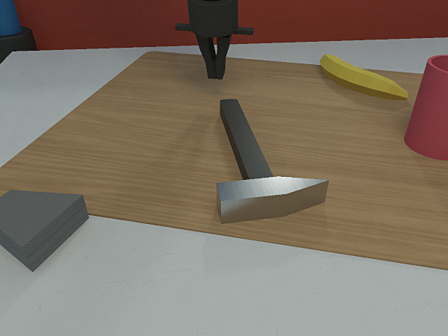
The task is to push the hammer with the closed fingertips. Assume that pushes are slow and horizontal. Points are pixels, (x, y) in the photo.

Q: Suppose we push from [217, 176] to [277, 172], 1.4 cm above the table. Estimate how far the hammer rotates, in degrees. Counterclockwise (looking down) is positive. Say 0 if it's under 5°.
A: -43
